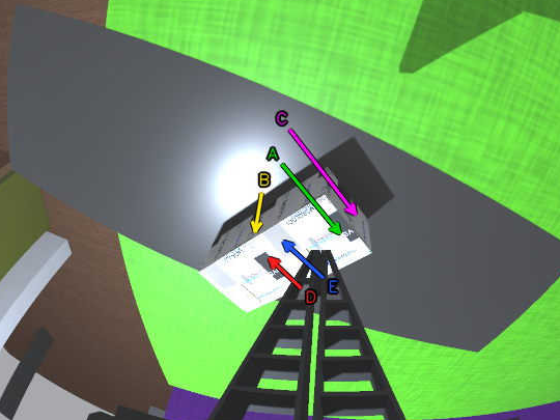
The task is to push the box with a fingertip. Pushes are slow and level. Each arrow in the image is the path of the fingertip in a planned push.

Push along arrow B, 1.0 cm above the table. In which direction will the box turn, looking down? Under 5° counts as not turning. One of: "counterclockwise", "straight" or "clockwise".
counterclockwise
